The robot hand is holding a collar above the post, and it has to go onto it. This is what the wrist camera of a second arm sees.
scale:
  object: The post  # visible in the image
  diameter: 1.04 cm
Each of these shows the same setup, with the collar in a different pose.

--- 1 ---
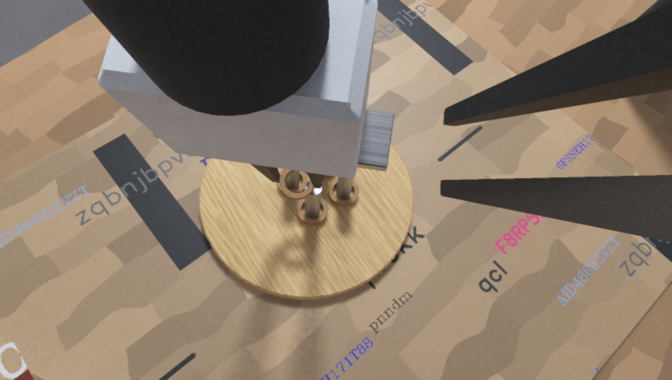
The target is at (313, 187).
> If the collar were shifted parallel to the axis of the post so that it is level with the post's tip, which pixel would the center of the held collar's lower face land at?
(297, 184)
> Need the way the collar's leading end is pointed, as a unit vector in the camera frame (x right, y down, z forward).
[0.02, 0.24, 0.97]

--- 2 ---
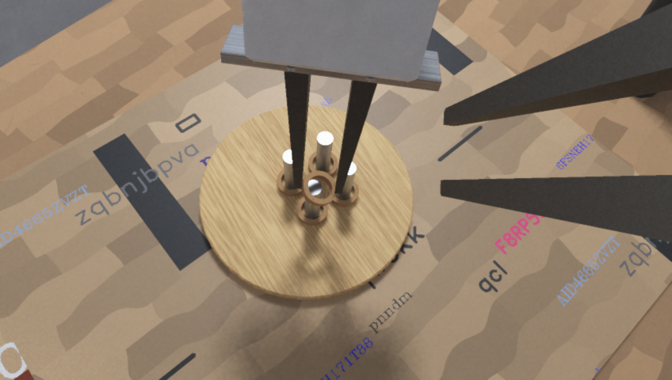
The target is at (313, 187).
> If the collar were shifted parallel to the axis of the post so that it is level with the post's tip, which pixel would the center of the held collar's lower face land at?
(317, 192)
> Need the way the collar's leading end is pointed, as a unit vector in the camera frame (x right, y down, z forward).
[-0.35, 0.35, 0.87]

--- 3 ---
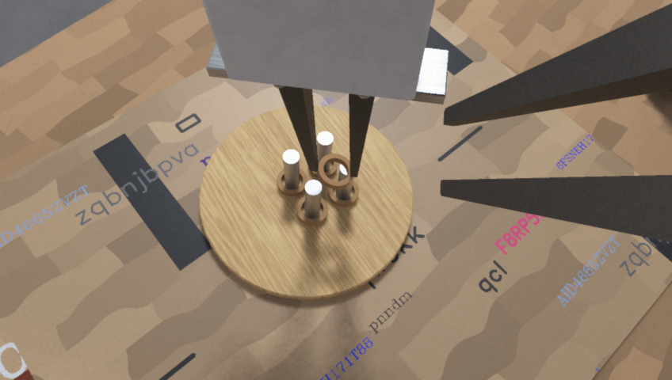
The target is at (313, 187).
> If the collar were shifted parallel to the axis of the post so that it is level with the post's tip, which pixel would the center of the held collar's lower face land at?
(333, 183)
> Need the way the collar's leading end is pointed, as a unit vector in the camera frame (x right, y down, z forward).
[-0.24, 0.42, 0.88]

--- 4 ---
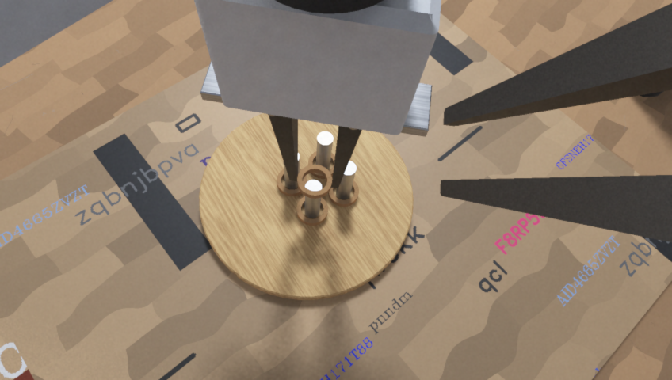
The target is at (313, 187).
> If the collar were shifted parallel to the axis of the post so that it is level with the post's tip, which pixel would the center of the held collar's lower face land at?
(314, 183)
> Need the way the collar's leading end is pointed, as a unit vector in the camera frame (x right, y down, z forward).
[-0.07, 0.45, 0.89]

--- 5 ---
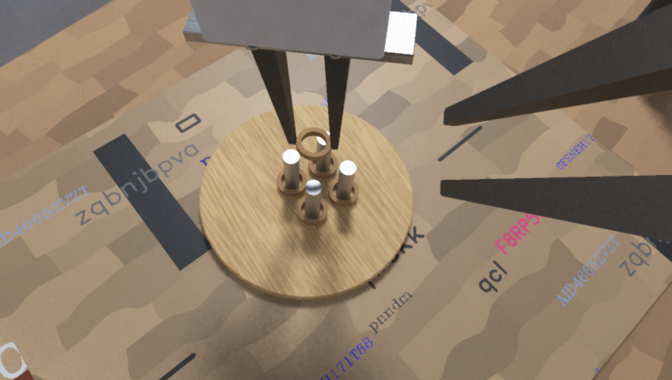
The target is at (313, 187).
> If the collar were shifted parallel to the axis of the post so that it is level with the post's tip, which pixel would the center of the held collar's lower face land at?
(313, 158)
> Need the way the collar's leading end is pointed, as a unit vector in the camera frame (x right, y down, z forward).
[-0.11, 0.47, 0.87]

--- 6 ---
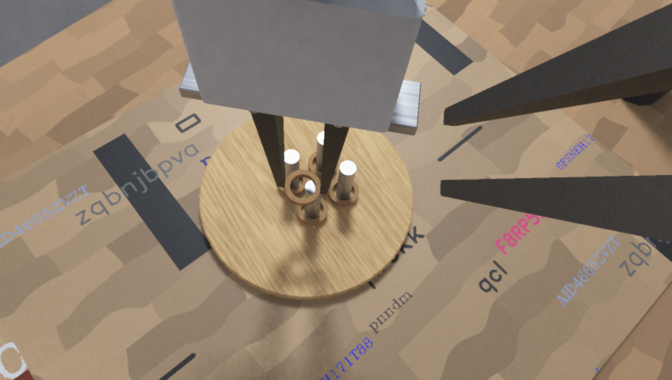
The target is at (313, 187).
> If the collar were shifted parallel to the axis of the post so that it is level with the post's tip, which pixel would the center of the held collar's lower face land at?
(302, 193)
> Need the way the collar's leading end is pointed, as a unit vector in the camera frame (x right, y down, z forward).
[-0.13, 0.34, 0.93]

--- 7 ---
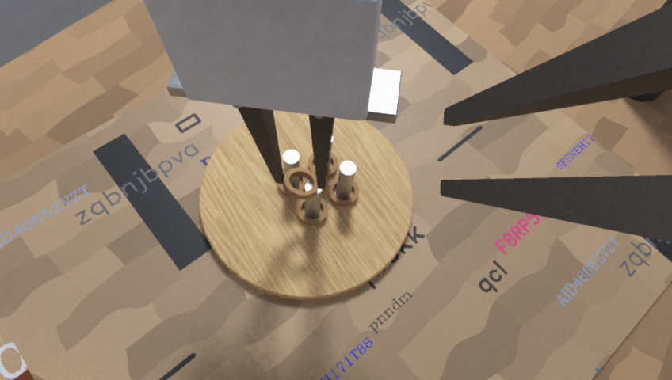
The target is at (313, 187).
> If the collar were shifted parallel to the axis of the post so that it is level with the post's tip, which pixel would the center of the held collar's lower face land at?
(300, 188)
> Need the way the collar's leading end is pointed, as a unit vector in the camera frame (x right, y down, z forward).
[-0.26, 0.61, 0.75]

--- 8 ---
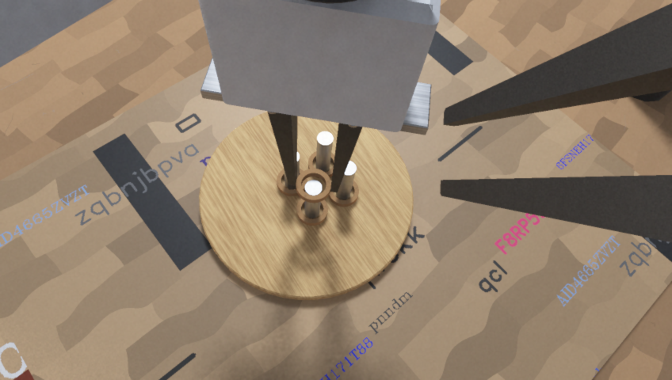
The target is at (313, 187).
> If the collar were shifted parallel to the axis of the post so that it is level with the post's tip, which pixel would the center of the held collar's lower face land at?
(313, 187)
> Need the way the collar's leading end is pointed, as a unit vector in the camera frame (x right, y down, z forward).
[-0.07, 0.44, 0.89]
